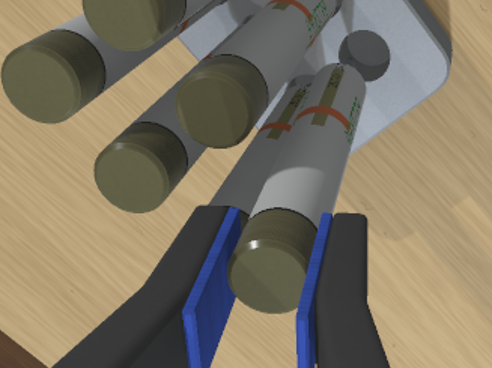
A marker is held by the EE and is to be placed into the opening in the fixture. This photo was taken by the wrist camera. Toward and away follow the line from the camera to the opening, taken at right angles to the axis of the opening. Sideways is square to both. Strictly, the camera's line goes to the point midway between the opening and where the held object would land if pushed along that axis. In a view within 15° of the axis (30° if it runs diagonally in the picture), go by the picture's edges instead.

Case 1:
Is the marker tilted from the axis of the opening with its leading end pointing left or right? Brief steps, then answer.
Leading end at x=350, y=59
50 mm back along its center line: x=331, y=111
If it were straight, that would be at x=325, y=107
The difference has a component of 6.8 px right
At about 3.73 px/mm, that's 6.8 / 3.73 = 1.8 mm
Its rear end leans asin(1.8 / 50) = 2° that way, so its leading end points left
Final answer: left
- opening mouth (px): x=364, y=56
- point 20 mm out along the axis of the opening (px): x=356, y=72
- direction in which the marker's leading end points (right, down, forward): [0.03, -0.52, 0.85]
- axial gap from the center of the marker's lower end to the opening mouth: 6.7 mm
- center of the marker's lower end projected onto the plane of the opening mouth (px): x=353, y=54
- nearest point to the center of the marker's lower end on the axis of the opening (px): x=361, y=61
